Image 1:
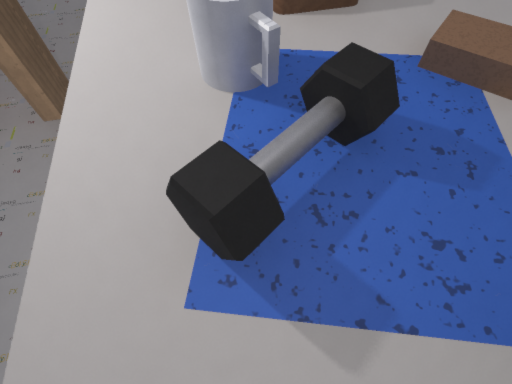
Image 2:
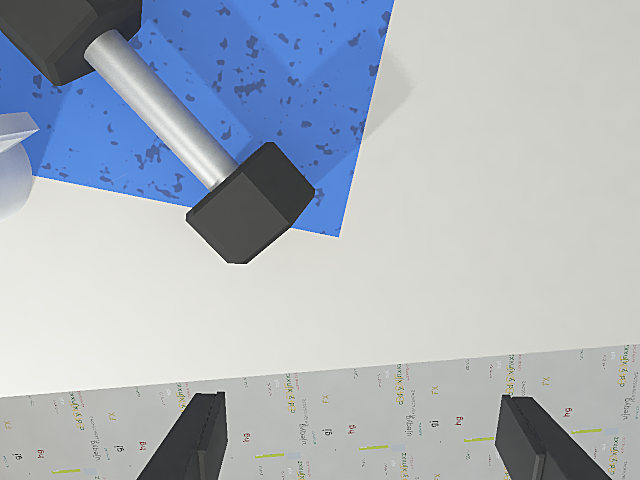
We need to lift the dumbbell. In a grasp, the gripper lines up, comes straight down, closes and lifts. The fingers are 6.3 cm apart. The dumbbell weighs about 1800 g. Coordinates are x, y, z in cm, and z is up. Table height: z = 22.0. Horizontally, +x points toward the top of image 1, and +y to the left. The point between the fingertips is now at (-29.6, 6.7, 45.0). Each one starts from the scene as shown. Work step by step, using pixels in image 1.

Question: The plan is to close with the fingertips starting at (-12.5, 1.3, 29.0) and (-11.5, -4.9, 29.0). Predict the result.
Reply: Open fingertips: (302, 47) and (380, 38)
Their height above the table: 7.0 cm
Way in: clear.
Between the pads: nothing. They close 0.5 cm short of it.
Answer: The fingers miss it, and close on air.

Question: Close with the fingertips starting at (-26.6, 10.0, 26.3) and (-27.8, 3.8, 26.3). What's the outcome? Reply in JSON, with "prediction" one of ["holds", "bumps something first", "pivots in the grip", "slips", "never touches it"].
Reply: Open fingertips: (169, 230) and (274, 250)
Their height above the table: 4.3 cm
Way in: clear.
The fingers overlap it by 2.2 cm from their tips.
They meet a corner or a slope.
That's too steep for friction to hold.
Answer: {"prediction": "slips"}
